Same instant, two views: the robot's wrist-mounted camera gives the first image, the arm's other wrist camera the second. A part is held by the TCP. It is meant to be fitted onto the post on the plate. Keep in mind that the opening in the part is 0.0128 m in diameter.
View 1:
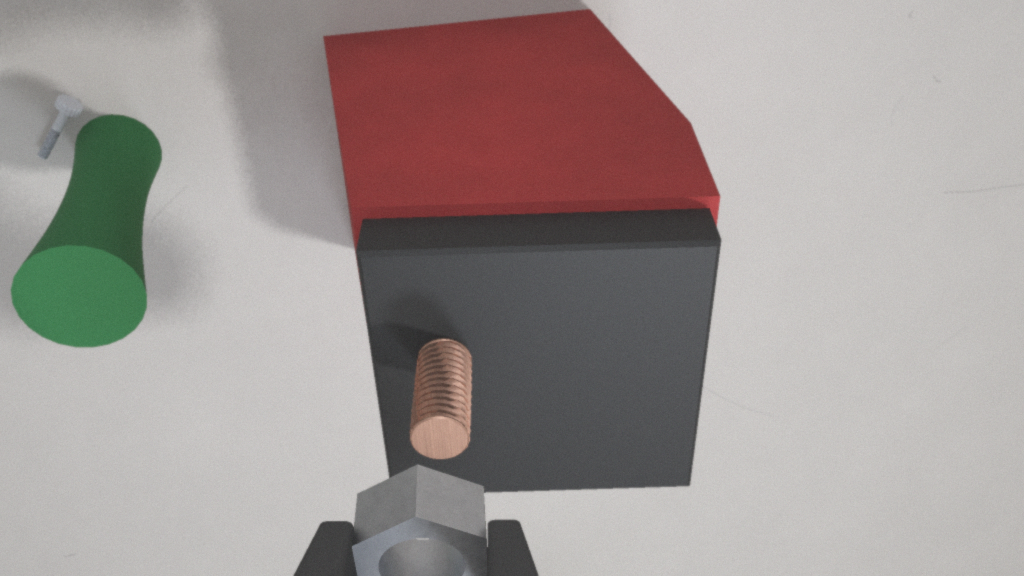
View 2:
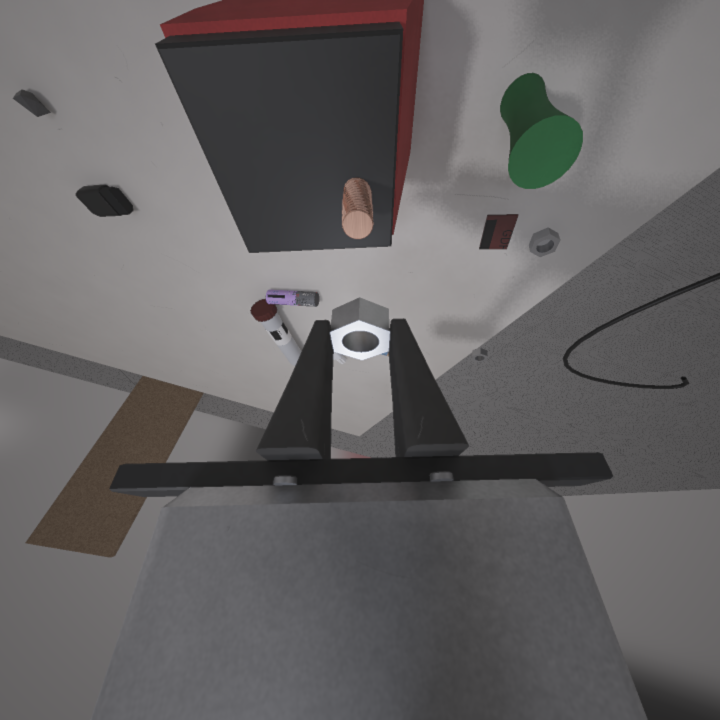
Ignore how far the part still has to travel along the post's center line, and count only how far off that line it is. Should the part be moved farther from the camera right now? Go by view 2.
No
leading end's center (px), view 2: (361, 319)
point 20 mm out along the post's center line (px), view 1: (434, 520)
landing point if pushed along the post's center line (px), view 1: (433, 377)
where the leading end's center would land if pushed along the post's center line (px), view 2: (359, 261)
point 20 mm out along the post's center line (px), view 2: (358, 260)
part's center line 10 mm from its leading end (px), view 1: (422, 565)
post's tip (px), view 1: (439, 439)
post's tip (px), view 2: (357, 225)
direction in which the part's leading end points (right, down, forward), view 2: [0.01, -0.84, 0.55]

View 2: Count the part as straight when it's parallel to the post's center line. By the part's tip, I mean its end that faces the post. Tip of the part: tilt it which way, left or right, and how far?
2° to the left

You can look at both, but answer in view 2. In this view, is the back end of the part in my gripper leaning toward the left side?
Yes
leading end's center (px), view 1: (423, 512)
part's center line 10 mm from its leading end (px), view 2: (360, 341)
